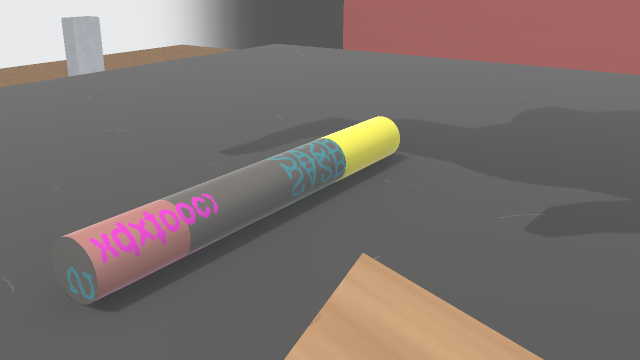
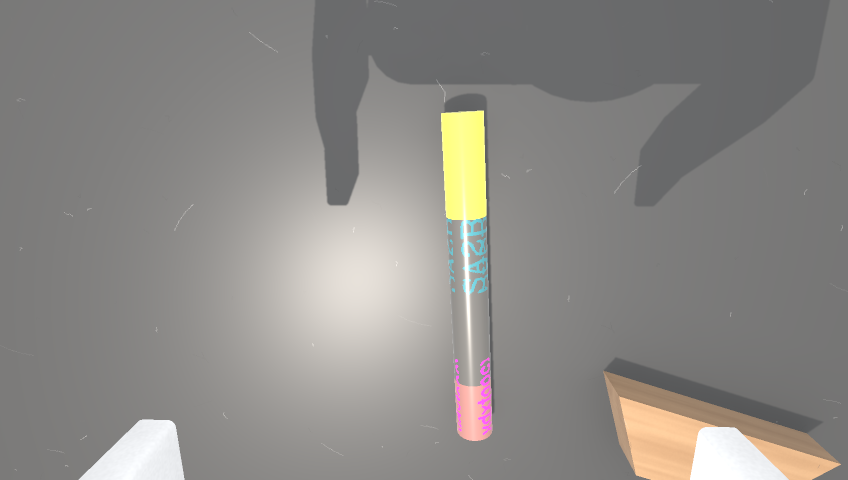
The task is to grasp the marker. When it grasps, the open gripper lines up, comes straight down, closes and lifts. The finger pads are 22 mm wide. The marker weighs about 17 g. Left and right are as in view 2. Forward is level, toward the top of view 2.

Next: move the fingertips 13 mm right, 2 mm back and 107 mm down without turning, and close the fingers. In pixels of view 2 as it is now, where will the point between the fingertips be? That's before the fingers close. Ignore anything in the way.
[464, 289]

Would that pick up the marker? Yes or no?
Yes
